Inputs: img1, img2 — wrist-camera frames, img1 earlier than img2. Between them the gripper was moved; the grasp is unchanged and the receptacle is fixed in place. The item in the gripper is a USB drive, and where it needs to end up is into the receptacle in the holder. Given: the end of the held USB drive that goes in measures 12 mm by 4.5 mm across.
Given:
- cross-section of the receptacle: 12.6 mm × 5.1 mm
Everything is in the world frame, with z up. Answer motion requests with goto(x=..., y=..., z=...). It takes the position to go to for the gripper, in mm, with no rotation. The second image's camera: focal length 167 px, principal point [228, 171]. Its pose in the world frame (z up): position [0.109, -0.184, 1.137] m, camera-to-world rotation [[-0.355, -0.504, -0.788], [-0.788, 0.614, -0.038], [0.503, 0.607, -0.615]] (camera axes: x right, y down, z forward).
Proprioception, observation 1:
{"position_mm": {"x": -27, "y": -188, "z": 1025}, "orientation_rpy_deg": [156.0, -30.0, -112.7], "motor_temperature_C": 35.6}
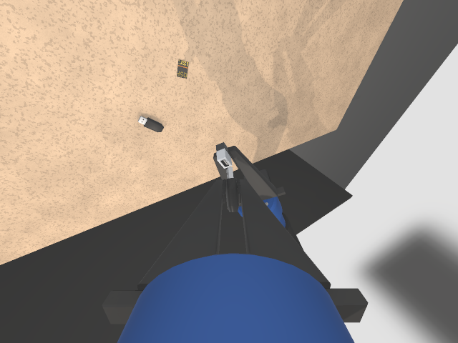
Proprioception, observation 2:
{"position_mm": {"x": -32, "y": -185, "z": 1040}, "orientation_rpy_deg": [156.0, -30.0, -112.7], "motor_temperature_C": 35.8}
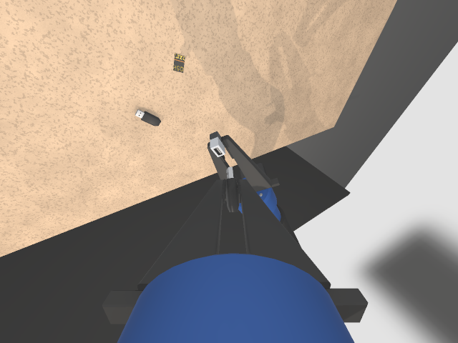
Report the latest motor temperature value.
35.8 C
